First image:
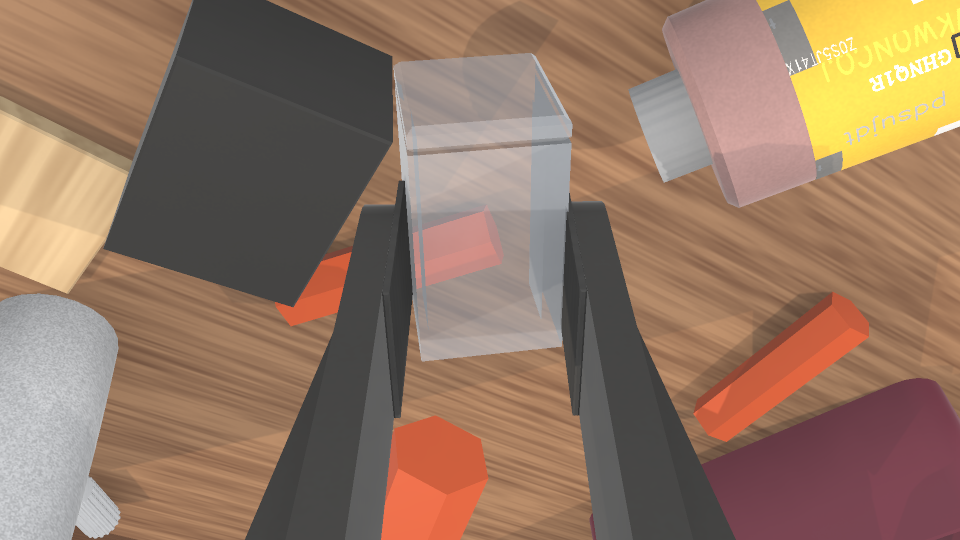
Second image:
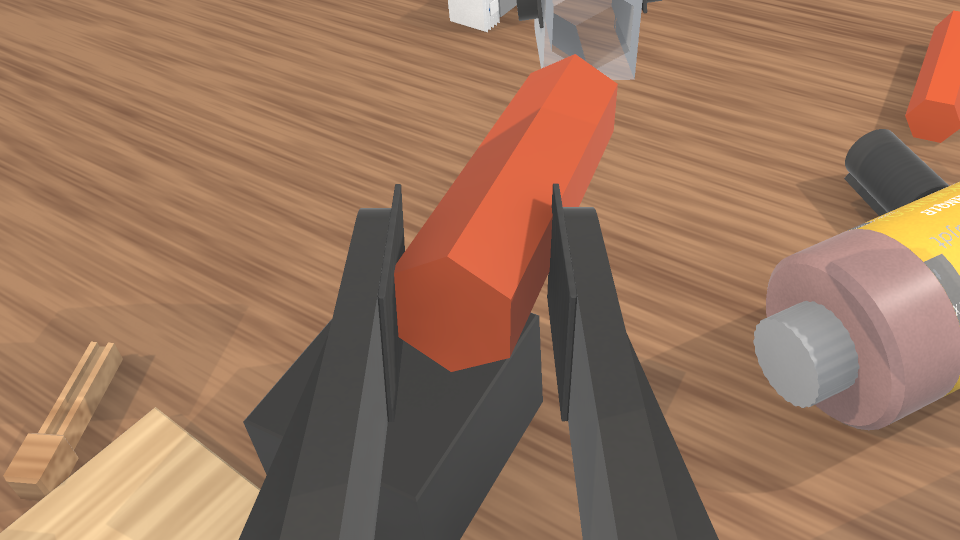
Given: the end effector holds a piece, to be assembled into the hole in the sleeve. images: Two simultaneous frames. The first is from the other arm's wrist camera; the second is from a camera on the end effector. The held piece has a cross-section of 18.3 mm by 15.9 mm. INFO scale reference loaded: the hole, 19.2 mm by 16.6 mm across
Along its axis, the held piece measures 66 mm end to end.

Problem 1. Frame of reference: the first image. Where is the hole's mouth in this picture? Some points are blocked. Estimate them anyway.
(480, 306)

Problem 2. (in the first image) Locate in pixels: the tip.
(441, 453)

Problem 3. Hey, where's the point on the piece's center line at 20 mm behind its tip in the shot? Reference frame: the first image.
(410, 528)

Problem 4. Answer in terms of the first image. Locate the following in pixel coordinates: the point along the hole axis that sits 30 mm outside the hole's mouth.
(483, 448)

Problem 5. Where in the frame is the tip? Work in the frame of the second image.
(572, 102)

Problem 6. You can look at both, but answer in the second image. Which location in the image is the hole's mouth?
(592, 29)

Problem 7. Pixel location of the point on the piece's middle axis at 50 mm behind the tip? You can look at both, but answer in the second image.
(487, 250)

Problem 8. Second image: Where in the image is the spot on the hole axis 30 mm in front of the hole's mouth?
(610, 84)

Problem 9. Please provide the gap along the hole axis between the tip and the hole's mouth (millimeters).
32.4 mm

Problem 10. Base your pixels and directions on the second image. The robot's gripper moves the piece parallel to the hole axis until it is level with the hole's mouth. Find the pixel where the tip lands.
(558, 40)

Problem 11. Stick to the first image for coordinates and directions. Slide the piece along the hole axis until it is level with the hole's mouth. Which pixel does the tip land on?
(432, 301)

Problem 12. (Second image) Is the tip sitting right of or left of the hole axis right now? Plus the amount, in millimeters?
Left, 7.4 mm

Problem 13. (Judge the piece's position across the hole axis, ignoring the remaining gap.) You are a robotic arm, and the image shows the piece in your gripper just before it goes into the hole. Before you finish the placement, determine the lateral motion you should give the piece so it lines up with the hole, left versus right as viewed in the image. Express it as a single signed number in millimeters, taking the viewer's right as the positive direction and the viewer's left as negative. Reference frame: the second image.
+7.4 mm

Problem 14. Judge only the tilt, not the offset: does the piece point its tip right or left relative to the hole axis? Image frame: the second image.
Right

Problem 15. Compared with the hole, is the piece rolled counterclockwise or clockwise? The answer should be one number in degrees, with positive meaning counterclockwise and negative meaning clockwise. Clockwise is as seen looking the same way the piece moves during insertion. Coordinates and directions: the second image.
0.0
